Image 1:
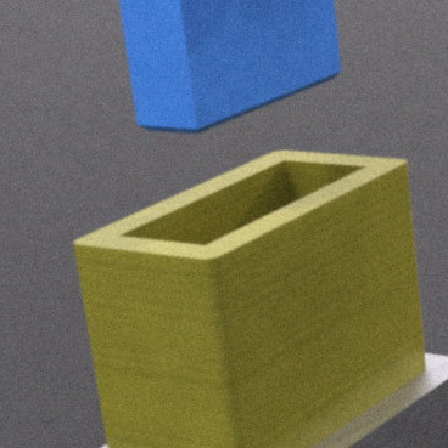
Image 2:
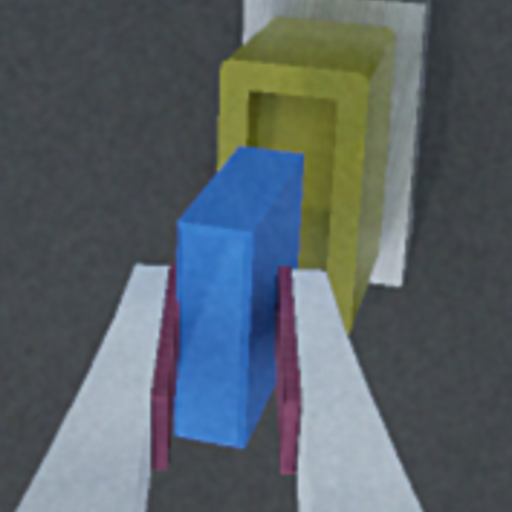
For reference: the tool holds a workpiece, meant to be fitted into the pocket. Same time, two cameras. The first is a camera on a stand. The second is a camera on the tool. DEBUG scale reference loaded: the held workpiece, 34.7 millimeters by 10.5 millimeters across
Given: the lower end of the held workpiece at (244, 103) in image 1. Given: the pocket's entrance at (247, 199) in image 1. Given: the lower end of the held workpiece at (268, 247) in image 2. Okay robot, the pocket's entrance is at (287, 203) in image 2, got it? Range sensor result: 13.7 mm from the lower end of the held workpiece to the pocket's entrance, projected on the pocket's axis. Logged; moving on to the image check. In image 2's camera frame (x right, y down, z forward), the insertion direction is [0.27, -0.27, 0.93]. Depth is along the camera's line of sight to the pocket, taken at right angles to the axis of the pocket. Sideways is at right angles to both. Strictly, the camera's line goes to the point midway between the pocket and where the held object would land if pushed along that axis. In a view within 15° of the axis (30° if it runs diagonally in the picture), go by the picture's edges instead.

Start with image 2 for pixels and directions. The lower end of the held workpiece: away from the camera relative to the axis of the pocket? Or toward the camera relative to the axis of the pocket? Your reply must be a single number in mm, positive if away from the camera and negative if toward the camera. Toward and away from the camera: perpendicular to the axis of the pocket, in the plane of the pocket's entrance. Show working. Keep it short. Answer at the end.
Image 2: leading end at (268, 247), pocket at (287, 203)
Image 1: leading end at (244, 103), pocket at (247, 199)
Let g be the gap along the axis, d the offset away from image 2's camera, and s the offset to the right in image 2
s ≈ 1.1 mm
In image 2 it looks 7.7 mm out along the axis: 0.43 g + 0.9 d - 0.01 s = 7.7
In image 1 it looks 13.7 mm out along the axis: 0.96 g + 0.11 d + 0.24 s = 13.7
Solving: g = 13.8 mm, d = 2.0 mm
Final answer: 2.0
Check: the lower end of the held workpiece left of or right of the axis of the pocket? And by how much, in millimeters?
1.1 mm right
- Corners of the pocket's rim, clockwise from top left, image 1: (118, 235), (284, 160), (366, 166), (205, 245)
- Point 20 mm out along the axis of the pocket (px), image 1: (230, 64)
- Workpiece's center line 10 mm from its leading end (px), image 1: (235, 34)
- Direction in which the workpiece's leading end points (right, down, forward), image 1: [0.09, 0.93, 0.36]
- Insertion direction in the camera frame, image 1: [0.10, 0.93, 0.36]
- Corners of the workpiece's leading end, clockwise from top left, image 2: (246, 150), (299, 157), (289, 338), (240, 330)
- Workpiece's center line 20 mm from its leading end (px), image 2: (235, 301)
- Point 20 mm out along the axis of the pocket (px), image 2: (258, 250)
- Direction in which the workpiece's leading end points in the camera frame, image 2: [0.27, -0.27, 0.93]
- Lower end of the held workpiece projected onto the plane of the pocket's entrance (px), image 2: (287, 215)
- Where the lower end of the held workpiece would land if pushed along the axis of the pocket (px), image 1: (255, 195)
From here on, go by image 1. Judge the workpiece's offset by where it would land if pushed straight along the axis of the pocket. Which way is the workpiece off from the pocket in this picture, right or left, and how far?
Right, 1.3 mm
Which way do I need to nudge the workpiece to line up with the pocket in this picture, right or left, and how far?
Left, 1.3 mm
